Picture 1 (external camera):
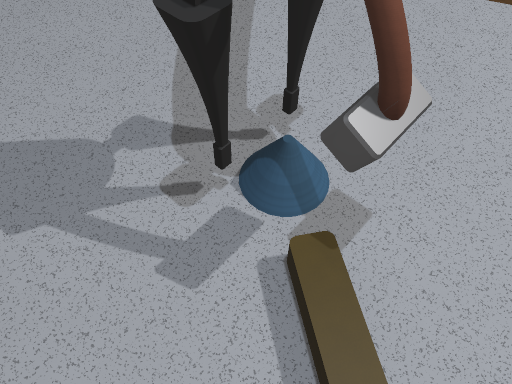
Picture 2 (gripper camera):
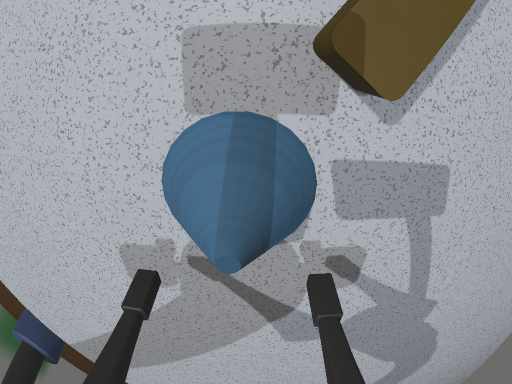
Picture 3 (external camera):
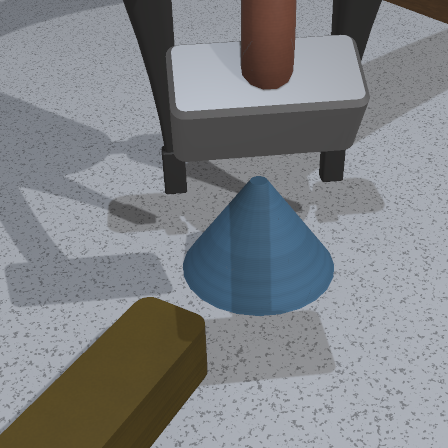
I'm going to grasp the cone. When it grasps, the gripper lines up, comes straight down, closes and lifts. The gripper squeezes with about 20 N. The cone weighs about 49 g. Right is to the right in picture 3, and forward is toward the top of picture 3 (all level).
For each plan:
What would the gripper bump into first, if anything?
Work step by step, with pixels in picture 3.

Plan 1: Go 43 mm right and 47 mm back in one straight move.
Path of the gripper's tip: (254, 183) to (367, 244)
Height above the table: 24 mm to 24 mm
After 24 mm, a finger hits the cone at (222, 212).
Answer: The cone
